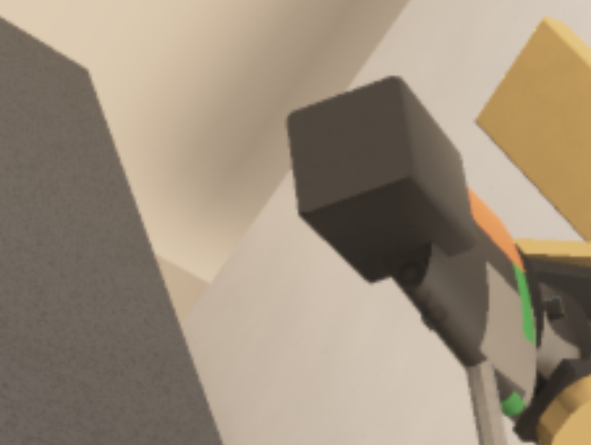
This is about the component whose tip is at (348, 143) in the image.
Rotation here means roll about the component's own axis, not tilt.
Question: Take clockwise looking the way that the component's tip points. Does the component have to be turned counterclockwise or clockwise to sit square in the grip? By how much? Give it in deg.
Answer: clockwise, 25°
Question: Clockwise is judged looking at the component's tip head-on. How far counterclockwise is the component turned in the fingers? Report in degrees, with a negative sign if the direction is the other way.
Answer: -25
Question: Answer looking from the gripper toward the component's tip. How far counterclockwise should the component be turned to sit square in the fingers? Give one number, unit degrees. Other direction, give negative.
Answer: -25
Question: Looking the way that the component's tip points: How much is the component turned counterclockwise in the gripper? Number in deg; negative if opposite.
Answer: 25
